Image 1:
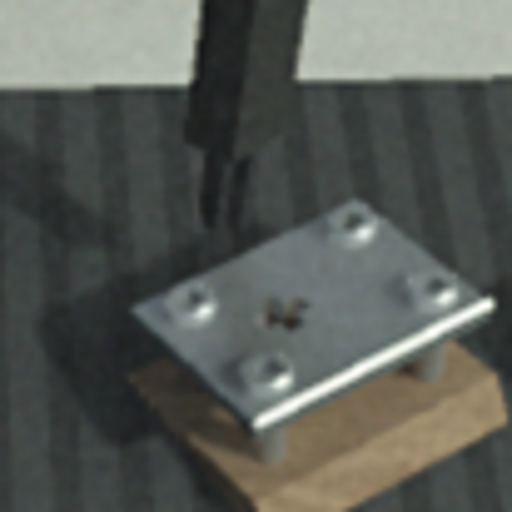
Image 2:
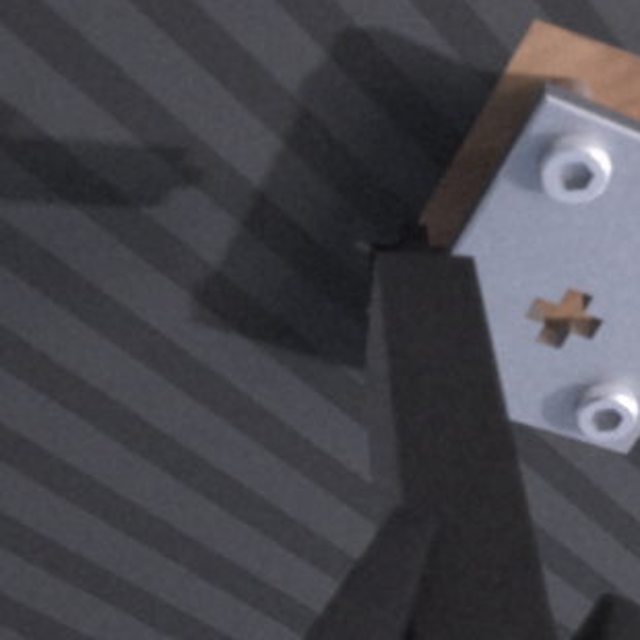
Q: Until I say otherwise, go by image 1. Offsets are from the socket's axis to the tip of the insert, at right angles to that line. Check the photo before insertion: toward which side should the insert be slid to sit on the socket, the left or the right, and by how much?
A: The right, 7 mm

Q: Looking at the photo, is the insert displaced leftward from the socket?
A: Yes

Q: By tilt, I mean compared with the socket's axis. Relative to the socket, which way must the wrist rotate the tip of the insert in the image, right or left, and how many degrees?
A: Right, 9 degrees

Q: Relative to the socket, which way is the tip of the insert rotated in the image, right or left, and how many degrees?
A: Left, 9 degrees

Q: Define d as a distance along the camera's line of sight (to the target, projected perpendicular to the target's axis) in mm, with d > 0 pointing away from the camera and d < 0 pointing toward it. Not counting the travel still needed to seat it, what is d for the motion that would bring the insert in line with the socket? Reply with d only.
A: -16

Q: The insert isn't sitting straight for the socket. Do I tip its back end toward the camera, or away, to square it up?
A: Toward

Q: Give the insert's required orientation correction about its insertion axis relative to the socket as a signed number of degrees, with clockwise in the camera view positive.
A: 18°
